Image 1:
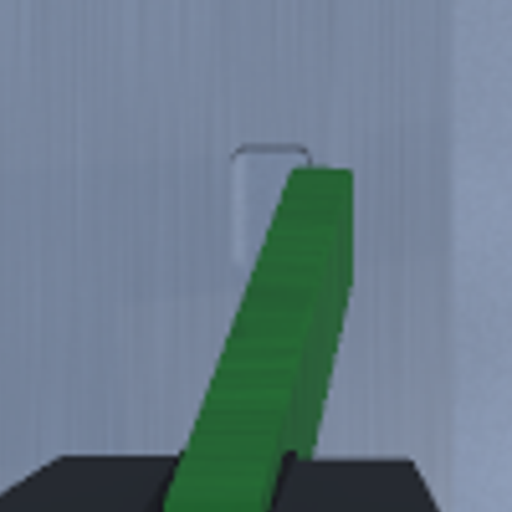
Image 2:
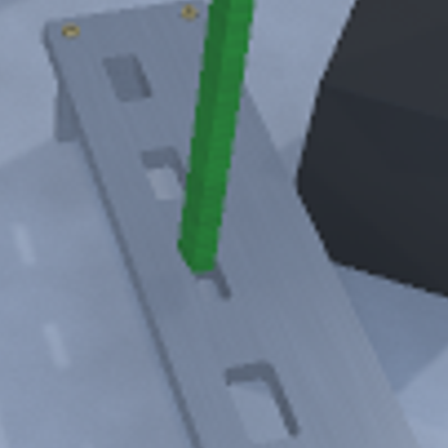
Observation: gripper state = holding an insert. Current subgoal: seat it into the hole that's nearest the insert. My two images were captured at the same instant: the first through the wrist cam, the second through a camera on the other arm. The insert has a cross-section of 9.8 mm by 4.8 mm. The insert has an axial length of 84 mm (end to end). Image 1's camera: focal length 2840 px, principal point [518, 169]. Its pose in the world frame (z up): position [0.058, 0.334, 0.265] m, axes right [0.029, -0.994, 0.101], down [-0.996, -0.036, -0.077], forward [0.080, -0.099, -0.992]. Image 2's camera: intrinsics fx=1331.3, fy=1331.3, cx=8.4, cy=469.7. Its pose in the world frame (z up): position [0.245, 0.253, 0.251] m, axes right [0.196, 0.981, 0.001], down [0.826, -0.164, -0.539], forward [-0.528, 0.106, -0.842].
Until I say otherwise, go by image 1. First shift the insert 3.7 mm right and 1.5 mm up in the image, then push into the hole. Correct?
No. That move goes the wrong way. Swing the insert's top 5° right and 16° up in the image, pivoting on its lower end. Shift the insert 3.7 mm left and 1.5 mm up in the image. Then guide it straight in.
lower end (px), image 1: [321, 228]
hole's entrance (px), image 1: [272, 214]
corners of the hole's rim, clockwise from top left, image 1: [233, 144], [311, 145], [310, 283], [233, 283]
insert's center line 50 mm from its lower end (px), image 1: [269, 405]
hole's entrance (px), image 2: [211, 280]
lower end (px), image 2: [195, 259]
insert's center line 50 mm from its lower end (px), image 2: [228, 24]
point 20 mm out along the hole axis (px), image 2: [224, 214]
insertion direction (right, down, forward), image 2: [0.00, 0.54, 0.84]
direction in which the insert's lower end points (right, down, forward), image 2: [-0.03, 0.76, 0.65]
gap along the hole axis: 6.0 mm
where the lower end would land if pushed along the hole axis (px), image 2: [192, 278]
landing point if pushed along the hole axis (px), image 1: [318, 233]

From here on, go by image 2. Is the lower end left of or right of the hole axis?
left

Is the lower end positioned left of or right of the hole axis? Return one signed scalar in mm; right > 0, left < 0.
-4.0
